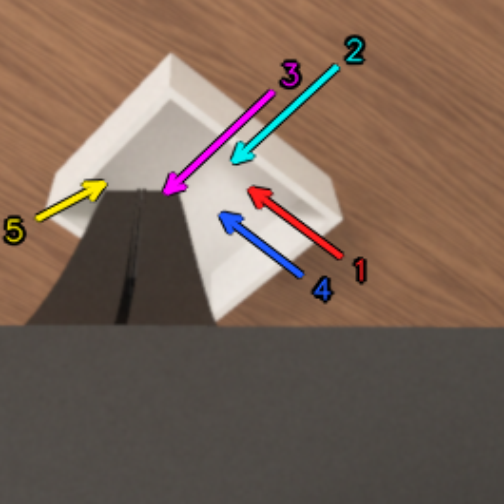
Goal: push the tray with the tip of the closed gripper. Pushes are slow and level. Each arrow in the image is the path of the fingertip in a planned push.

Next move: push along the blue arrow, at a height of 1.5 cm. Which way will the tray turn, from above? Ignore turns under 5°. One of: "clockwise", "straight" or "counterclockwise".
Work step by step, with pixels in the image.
The push goes from [300, 274] to [223, 215].
In the image, it goes mostly left.
The center of mass is at [193, 189].
The push's line passes through the center of mass.
Pushing left, through the center of mass, slides it with almost no turn.
Answer: straight
